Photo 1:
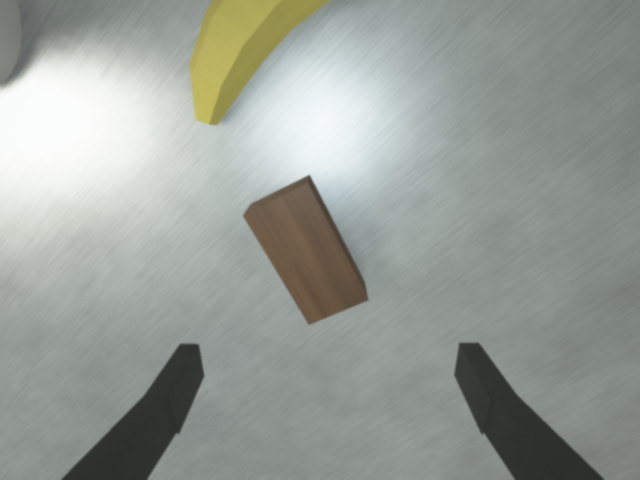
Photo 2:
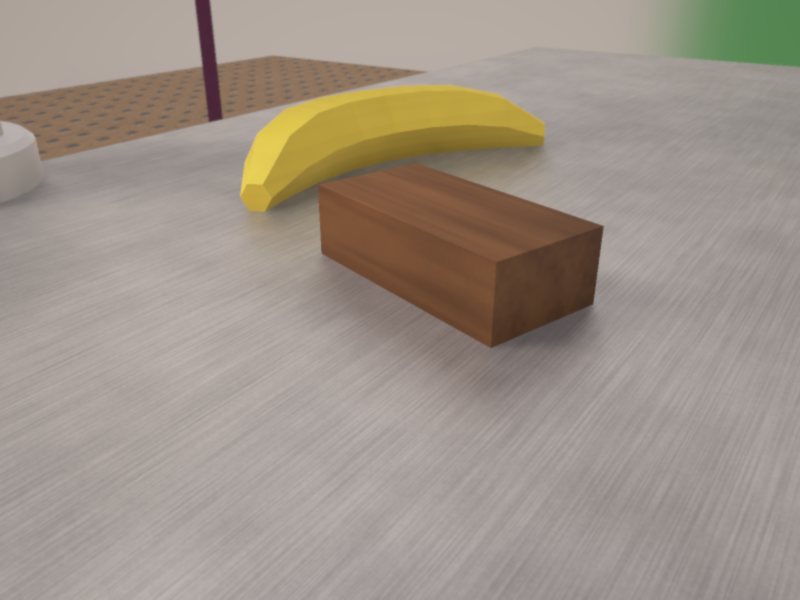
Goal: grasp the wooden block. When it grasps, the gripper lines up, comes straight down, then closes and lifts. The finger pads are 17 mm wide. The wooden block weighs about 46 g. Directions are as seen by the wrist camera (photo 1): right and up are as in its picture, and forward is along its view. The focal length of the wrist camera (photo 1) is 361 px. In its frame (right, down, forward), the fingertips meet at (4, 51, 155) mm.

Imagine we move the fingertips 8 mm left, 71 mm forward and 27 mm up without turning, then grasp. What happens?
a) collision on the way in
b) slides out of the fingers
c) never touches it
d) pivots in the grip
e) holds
e
